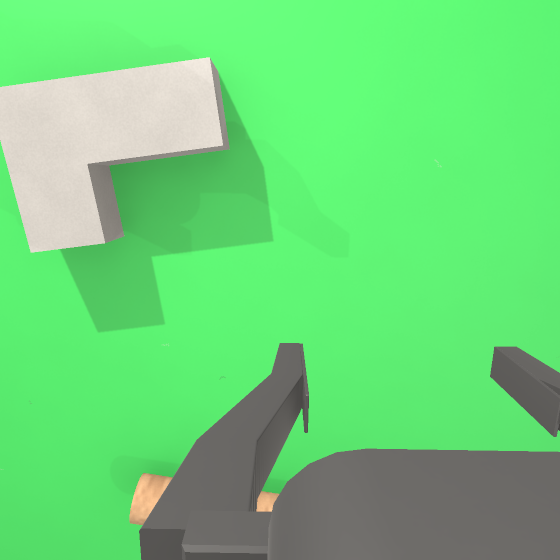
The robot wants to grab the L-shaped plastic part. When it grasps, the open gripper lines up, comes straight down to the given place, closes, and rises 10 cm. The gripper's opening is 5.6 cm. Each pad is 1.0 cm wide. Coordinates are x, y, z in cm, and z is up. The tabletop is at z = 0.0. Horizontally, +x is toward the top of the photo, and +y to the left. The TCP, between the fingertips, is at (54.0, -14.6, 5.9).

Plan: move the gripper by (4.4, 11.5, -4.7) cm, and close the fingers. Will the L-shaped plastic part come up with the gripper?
Yes

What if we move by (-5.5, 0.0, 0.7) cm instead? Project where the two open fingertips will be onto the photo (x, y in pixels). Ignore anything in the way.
(301, 531) and (481, 534)

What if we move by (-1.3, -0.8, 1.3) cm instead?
(333, 423) and (538, 426)

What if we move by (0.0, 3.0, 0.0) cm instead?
(200, 358) and (389, 361)
